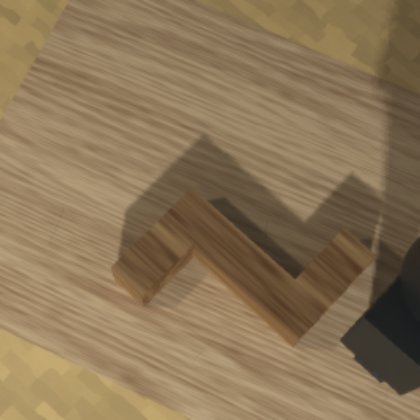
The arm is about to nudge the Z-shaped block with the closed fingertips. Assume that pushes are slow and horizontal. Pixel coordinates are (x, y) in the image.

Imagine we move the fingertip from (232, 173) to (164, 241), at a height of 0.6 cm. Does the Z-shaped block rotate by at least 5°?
Yes
